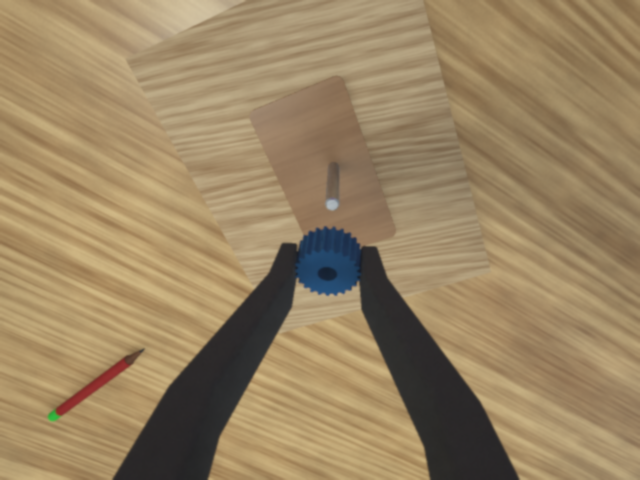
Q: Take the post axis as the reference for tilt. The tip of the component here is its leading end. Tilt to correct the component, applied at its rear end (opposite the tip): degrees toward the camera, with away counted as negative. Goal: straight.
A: 13°
